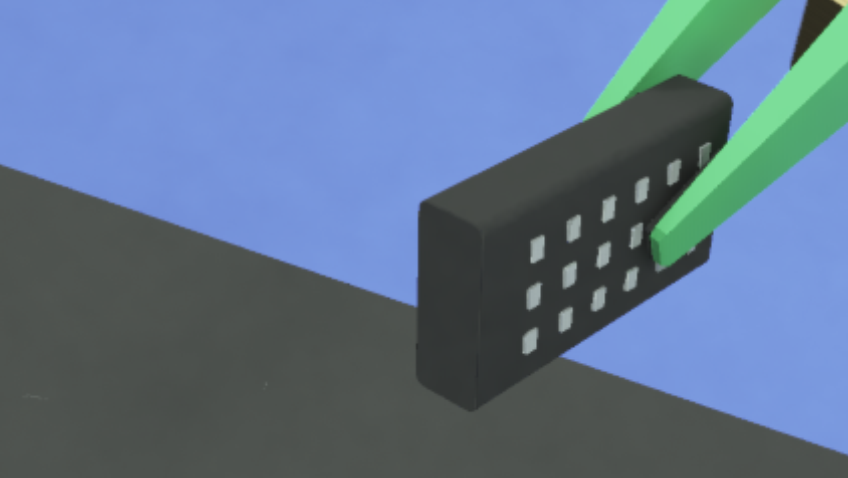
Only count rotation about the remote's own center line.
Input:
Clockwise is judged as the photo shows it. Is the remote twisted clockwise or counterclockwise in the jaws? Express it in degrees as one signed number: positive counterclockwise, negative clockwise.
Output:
14
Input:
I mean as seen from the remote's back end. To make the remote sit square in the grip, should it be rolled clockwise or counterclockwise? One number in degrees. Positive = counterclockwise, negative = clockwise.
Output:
14
